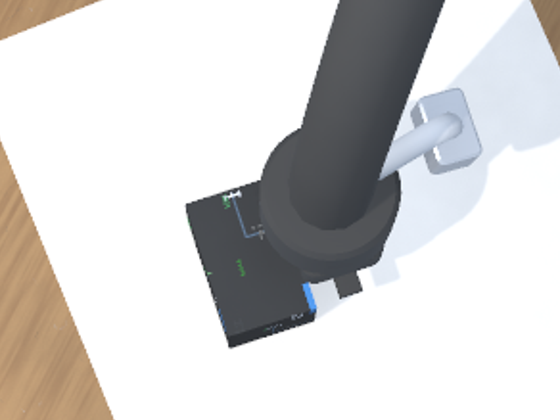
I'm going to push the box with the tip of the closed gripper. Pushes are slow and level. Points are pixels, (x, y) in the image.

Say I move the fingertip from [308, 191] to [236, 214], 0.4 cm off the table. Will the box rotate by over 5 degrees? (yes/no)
yes
